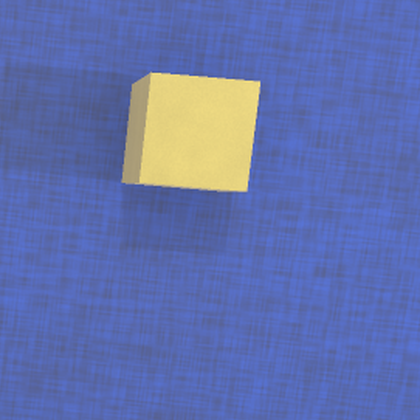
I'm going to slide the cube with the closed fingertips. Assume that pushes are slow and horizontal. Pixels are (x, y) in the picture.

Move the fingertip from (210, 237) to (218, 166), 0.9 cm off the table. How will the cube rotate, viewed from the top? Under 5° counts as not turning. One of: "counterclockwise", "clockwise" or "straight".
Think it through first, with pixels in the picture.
In the picture, it goes mostly up.
The center of mass is at (186, 135). Projected to the push's height, it's at (180, 136).
The push's line passes right of the center of mass.
Pushing up, right of the center of mass, turns it counterclockwise.
Answer: counterclockwise
